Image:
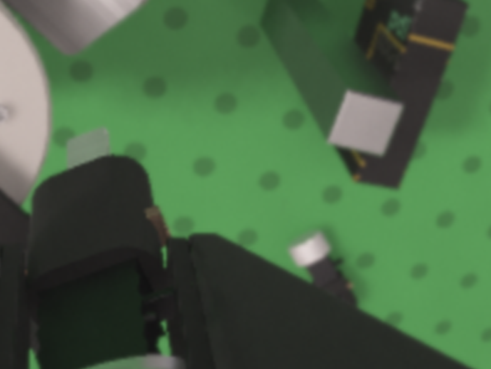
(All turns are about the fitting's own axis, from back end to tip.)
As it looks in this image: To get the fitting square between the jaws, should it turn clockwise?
yes
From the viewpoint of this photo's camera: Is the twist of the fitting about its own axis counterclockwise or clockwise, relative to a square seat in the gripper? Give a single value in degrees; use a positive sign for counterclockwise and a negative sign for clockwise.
21
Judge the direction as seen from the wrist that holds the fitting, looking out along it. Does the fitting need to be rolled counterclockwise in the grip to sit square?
no
